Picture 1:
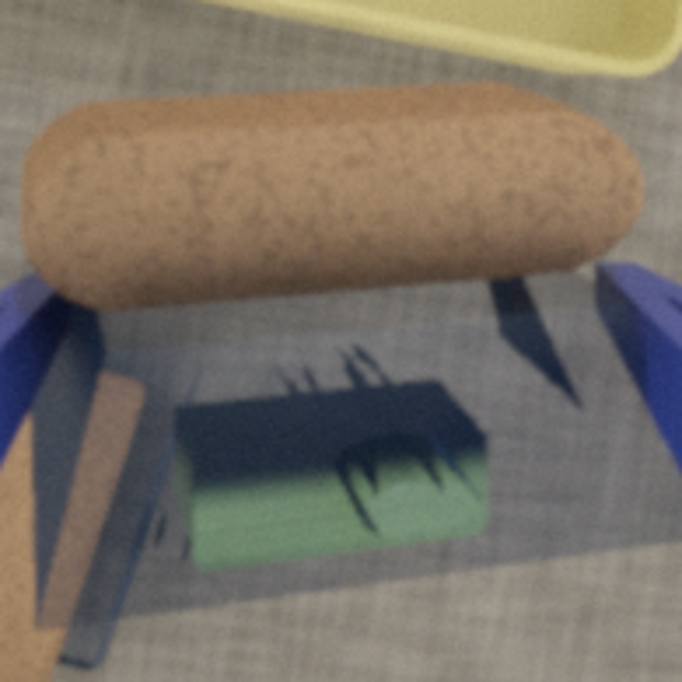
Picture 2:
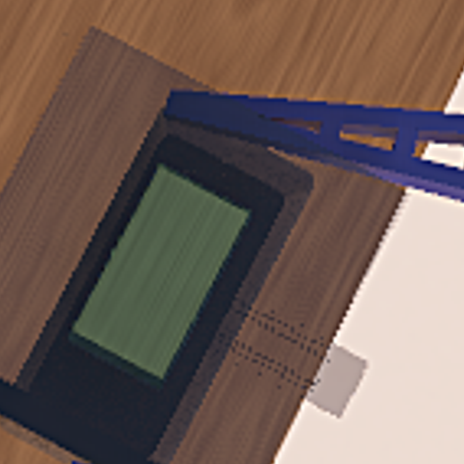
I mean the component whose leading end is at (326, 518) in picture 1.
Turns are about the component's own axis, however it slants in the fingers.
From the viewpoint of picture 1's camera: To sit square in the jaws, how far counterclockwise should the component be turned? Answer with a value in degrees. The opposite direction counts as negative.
-13

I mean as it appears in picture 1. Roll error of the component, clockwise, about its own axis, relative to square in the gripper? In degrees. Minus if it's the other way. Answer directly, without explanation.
-13

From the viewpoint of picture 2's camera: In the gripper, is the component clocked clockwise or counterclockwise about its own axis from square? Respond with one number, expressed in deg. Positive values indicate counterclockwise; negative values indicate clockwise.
-13

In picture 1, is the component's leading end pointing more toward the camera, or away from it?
Away

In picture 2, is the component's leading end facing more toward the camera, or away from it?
Toward
